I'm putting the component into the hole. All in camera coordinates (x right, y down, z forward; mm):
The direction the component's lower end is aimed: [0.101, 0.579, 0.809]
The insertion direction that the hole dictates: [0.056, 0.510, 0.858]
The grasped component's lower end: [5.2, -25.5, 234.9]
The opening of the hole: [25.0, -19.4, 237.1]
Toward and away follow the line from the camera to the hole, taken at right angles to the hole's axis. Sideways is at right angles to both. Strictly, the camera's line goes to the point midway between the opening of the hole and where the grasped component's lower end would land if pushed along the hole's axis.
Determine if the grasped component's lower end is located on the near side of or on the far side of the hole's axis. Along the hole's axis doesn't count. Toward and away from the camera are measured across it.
far side
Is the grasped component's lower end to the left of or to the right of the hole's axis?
left
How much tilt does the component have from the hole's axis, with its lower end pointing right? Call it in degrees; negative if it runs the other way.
3
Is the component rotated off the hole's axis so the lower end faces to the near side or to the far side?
near side
